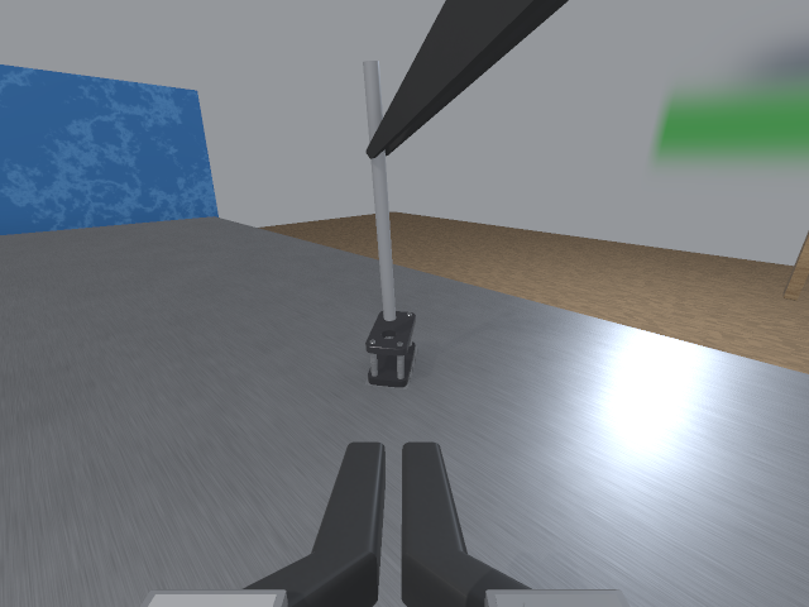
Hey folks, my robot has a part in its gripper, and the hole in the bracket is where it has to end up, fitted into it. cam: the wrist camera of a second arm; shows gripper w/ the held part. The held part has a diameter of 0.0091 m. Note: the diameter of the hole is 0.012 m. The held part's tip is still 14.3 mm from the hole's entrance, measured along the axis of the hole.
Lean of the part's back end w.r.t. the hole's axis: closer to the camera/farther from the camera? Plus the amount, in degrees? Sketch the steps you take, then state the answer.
If it were straight, the part would be seen about 60° from end-on
It's seen about 61° from end-on
Its back end leans 61 - 60 = 1° farther from the camera, so its tip points closer to the camera
=> 1° farther
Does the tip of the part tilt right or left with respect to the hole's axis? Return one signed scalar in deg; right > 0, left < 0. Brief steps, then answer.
Tip at [389, 318]
50 mm back along its center line: [385, 254]
If it were straight, that would be at [388, 255]
The difference has a component of 2.7 px left
At about 1.45 px/mm, that's 2.7 / 1.45 = 1.9 mm
Its back end leans asin(1.9 / 50) = 2° that way, so its tip points right
=> 2
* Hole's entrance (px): [389, 334]
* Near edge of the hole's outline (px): [389, 338]
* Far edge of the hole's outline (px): [389, 330]
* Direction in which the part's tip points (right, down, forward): [0.05, 0.89, 0.45]
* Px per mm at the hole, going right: 1.3
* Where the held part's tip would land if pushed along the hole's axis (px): [390, 334]
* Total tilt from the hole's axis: 3°
